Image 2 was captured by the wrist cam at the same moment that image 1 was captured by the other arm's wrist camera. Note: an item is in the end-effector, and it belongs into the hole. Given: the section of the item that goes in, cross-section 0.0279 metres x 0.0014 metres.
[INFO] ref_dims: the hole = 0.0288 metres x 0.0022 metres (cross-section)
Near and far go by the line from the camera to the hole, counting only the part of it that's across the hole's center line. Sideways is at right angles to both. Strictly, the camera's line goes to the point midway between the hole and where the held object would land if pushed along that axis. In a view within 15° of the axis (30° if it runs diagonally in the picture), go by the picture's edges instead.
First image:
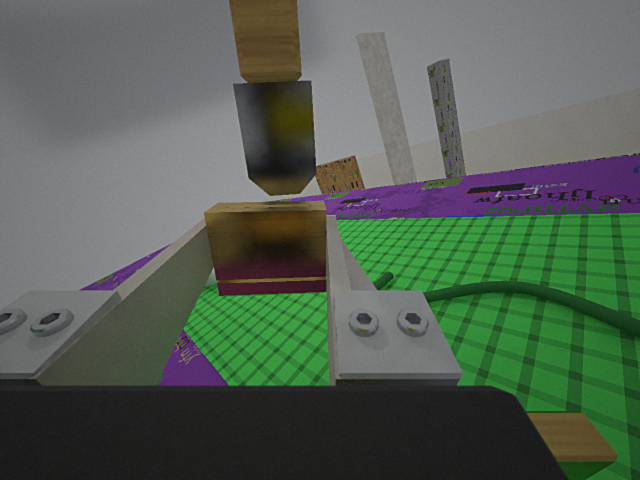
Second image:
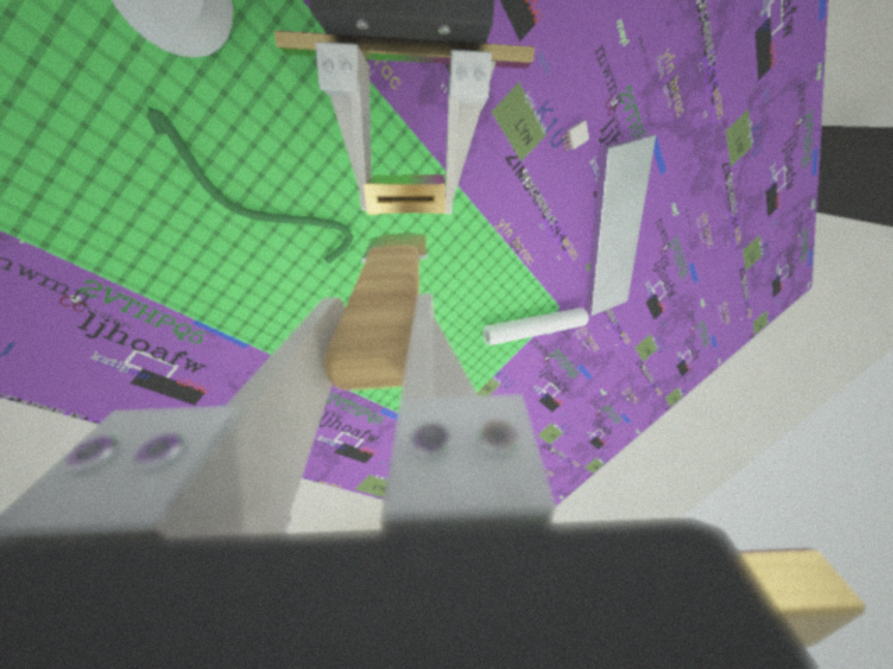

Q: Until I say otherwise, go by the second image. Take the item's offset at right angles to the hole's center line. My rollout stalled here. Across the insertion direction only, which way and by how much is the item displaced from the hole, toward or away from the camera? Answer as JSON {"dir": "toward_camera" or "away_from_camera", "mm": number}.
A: {"dir": "away_from_camera", "mm": 18}

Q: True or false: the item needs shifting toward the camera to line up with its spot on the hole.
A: True

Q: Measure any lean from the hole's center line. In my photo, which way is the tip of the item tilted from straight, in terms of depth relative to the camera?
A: Away from the camera

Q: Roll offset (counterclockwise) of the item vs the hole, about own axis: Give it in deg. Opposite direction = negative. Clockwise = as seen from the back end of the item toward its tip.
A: 2
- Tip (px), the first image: (285,194)
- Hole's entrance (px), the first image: (268,206)
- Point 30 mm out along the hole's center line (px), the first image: (260,113)
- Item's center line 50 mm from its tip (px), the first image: (269,52)
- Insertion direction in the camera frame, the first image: [0.01, 0.93, 0.36]
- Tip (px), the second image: (399,233)
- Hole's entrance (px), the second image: (405,199)
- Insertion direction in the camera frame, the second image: [-0.02, -0.54, 0.84]
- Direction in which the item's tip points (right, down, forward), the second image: [-0.06, -0.50, 0.86]
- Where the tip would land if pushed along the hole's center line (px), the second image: (399,233)
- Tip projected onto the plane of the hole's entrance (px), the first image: (285,195)

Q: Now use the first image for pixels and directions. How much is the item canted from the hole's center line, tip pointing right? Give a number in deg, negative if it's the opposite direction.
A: 3

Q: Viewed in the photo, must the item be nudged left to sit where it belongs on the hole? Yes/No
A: Yes

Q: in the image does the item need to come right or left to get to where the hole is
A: left
